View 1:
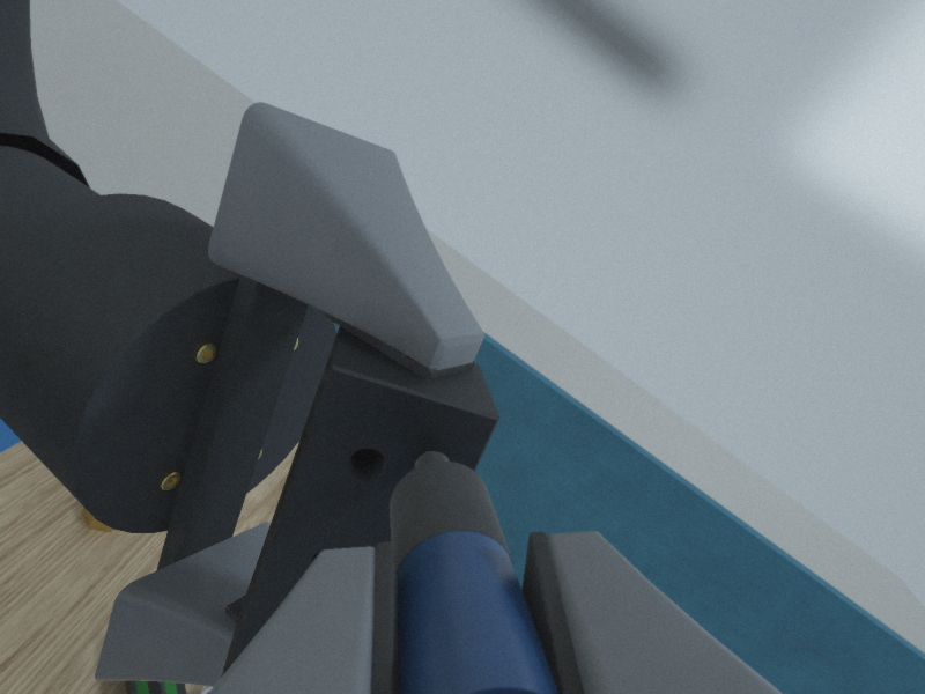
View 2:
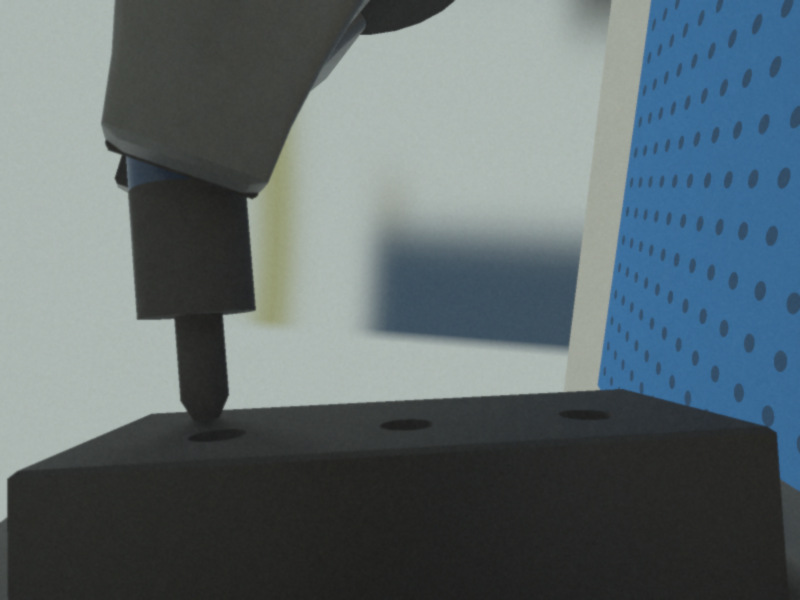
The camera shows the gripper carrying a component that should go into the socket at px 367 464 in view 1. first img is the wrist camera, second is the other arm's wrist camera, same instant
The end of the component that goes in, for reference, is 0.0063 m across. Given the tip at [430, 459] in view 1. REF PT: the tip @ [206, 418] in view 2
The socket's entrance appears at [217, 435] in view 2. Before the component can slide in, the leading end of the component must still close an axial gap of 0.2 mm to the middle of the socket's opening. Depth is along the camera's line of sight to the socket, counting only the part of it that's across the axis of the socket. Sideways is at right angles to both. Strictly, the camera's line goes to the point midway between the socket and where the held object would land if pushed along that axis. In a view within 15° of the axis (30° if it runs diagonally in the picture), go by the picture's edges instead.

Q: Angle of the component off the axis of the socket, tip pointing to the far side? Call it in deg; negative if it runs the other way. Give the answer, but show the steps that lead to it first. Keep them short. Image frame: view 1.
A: If it were straight, the component would be seen about 32° from end-on
It's seen about 30° from end-on
Its rear end leans 32 - 30 = 2° to the near side, so its tip points to the far side
Answer: 2
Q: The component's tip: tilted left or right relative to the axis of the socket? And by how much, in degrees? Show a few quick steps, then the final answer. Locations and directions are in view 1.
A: Tip at [430, 459]
30 mm back along its center line: [454, 576]
If it were straight, that would be at [448, 586]
The difference has a component of 5.7 px right
At about 7.9 px/mm, that's 5.7 / 7.9 = 0.7 mm
Its rear end leans asin(0.7 / 30) = 1° that way, so its tip points left
Answer: left, 1 degree
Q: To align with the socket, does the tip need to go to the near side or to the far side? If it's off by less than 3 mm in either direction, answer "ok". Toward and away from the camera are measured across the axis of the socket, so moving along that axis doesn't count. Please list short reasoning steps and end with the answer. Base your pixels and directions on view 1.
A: View 1: tip at [430, 459], socket at [367, 464]
View 2: tip at [206, 418], socket at [217, 435]
Let g be the gap along the axis, d the offset away from view 1's camera, and s the offset to the right in view 1
s ≈ 11.0 mm
In view 1 it looks -1.1 mm out along the axis: 0.53 g + 0.84 d - 0.09 s = -1.1
In view 2 it looks 2.4 mm out along the axis: 0.98 g + 0.02 d + 0.2 s = 2.4
Solving: g = 0.2 mm, d = -0.3 mm
Answer: ok
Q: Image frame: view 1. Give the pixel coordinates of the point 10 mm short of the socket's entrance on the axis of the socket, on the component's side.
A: [365, 499]
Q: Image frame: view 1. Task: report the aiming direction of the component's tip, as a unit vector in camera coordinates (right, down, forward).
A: [-0.15, -0.31, 0.94]
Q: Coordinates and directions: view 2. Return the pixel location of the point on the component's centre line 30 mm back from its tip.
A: [190, 202]
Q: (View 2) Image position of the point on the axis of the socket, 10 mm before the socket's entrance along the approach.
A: [215, 349]
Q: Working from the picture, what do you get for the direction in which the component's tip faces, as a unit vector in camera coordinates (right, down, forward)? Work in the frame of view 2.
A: [0.09, 0.99, -0.04]
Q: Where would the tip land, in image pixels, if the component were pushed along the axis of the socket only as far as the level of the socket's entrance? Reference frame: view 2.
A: [206, 420]
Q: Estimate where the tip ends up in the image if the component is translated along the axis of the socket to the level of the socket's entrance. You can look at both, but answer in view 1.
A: [430, 459]
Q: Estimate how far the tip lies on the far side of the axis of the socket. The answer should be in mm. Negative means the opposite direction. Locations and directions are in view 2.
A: 10.9
